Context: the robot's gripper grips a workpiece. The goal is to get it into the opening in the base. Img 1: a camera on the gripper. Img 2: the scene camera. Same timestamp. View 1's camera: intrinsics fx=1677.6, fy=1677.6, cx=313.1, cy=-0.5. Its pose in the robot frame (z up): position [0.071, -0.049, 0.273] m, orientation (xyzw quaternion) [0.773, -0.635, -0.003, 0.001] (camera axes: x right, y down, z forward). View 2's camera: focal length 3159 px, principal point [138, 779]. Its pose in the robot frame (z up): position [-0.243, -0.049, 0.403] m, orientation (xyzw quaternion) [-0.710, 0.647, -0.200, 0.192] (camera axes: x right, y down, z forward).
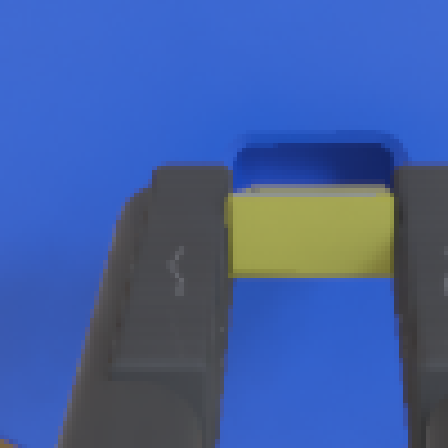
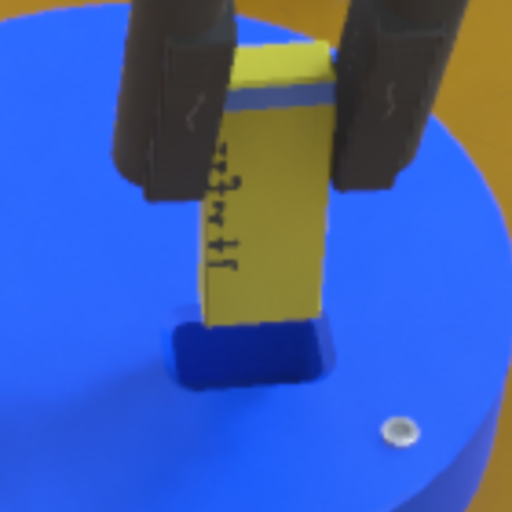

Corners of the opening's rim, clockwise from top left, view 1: [232, 146], [395, 144], [397, 242], [233, 245]
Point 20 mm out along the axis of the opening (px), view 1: [314, 215]
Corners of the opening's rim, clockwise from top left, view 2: [168, 315], [313, 304], [327, 373], [180, 384]
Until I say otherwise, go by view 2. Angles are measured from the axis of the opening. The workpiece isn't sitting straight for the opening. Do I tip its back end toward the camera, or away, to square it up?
Toward
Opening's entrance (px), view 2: [247, 344]
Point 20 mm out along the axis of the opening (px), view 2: [257, 247]
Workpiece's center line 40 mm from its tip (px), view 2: [269, 77]
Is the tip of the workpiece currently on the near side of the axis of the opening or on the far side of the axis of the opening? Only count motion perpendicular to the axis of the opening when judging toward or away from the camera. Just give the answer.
Near side
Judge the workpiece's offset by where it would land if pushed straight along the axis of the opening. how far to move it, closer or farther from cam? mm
farther, 1.5 mm
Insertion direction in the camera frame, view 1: [0.00, -0.01, 1.00]
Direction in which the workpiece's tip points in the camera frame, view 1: [0.02, 0.09, 1.00]
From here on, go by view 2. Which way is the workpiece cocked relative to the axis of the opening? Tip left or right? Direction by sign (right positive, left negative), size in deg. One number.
2.2
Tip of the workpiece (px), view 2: [258, 305]
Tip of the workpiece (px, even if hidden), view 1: [319, 218]
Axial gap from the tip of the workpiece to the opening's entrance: 0.0101 m
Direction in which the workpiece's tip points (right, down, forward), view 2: [-0.01, 0.61, 0.79]
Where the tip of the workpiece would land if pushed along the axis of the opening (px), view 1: [319, 207]
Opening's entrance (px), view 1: [314, 194]
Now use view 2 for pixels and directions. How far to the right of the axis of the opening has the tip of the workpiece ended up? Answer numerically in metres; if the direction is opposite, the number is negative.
0.0010
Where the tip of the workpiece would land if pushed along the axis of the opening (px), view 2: [253, 352]
